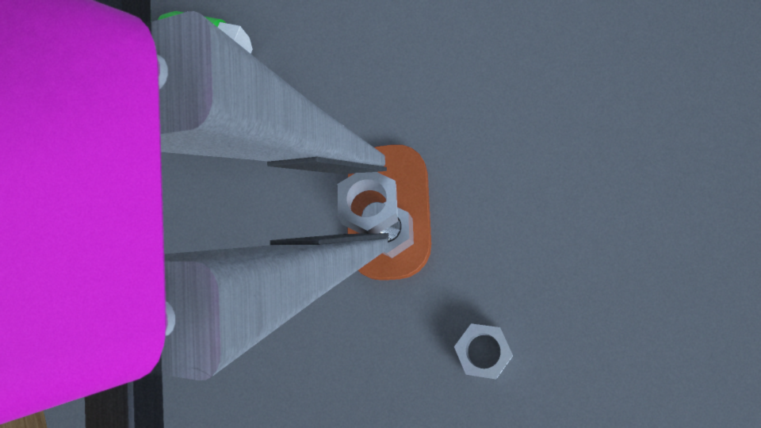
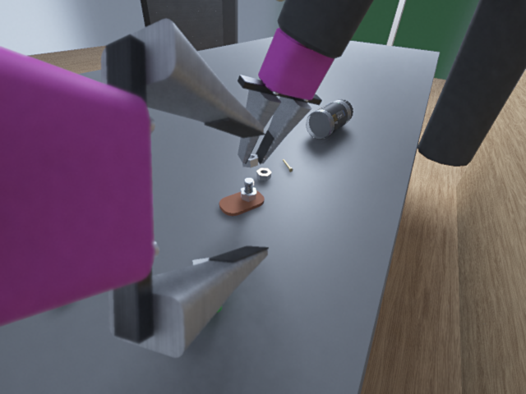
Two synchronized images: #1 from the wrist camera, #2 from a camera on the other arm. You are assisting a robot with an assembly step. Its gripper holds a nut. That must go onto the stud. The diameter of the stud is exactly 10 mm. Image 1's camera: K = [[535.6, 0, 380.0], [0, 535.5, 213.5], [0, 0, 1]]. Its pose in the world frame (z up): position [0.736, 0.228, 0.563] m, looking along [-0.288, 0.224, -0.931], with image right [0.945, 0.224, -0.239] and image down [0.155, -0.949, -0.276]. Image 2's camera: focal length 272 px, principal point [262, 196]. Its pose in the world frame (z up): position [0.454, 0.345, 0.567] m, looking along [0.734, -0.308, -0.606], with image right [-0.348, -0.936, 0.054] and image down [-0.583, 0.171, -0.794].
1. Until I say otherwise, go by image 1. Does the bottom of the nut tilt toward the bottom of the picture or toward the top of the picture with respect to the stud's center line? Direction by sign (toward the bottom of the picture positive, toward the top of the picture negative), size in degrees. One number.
1.4
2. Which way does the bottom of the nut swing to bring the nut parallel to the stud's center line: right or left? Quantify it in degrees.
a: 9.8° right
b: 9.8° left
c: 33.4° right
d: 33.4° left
a
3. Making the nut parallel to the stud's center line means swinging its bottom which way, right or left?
right
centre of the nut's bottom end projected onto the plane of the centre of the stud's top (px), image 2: [249, 178]
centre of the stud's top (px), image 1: [375, 216]
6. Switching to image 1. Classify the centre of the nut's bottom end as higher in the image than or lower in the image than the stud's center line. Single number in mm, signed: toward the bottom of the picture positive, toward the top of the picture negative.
3
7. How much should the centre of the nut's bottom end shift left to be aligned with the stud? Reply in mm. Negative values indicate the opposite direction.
3
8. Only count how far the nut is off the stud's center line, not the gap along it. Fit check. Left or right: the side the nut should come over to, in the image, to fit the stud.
Left
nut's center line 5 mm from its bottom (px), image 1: [367, 202]
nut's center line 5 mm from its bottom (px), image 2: [249, 160]
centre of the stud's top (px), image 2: [248, 180]
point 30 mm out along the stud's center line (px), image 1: [348, 185]
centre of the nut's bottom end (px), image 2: [250, 164]
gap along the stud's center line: 17 mm
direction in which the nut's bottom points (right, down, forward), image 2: [0.06, 0.87, 0.50]
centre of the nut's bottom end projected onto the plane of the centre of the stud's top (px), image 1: [383, 223]
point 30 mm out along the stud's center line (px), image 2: [249, 155]
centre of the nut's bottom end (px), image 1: [369, 208]
